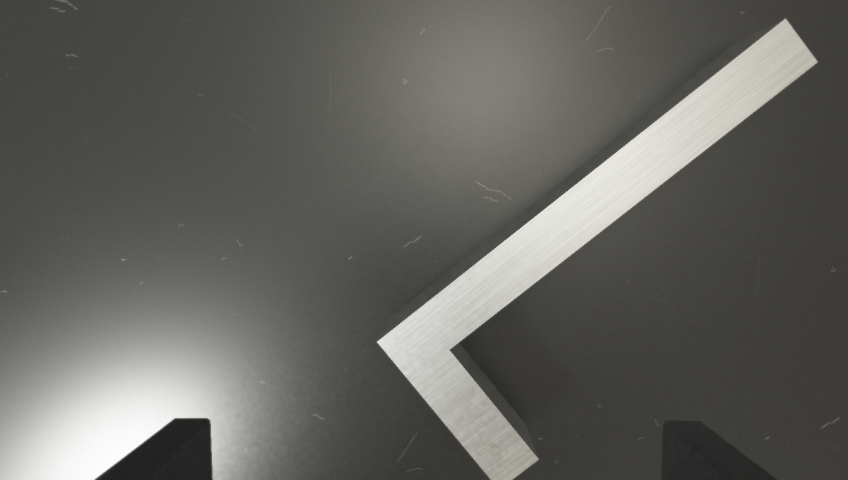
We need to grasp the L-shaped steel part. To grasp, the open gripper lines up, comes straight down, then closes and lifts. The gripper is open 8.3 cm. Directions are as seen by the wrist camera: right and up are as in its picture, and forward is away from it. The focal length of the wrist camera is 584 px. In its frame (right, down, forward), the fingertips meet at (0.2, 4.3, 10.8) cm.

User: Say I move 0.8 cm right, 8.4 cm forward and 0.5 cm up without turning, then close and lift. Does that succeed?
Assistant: Yes.

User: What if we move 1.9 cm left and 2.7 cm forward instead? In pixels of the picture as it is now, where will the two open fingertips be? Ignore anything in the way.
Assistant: (172, 422) and (528, 424)

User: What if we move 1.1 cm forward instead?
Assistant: (231, 447) and (639, 450)

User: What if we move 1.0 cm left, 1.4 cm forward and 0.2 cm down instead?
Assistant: (191, 451) and (587, 453)

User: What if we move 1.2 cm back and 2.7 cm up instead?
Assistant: (186, 331) and (691, 333)

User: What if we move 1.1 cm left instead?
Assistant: (153, 468) and (601, 471)
